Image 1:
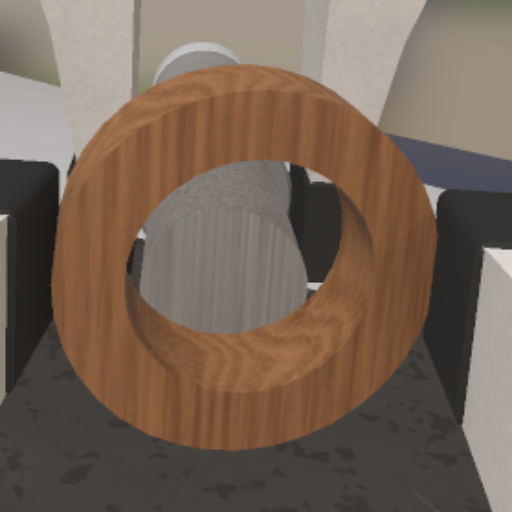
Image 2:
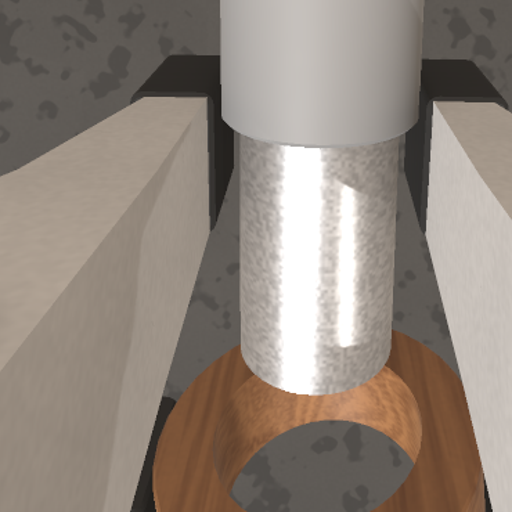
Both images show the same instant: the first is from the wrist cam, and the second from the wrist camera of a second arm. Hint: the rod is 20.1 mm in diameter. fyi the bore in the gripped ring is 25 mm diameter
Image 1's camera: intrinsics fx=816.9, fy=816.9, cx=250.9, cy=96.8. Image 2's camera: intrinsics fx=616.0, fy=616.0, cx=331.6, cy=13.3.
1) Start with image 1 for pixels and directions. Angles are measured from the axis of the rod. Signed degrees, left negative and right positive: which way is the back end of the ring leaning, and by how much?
+5.5°

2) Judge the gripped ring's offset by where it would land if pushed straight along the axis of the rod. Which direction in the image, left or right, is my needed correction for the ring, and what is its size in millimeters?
Left, 2.0 mm

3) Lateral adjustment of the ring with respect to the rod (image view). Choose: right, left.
Left

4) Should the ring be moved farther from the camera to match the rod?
Yes

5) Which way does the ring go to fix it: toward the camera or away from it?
Away from the camera, 8.9 mm.

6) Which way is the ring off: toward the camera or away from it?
Toward the camera, 8.9 mm.

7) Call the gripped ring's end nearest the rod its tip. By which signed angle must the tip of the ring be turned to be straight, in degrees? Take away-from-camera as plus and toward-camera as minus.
+2.9°

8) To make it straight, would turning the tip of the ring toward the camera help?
No
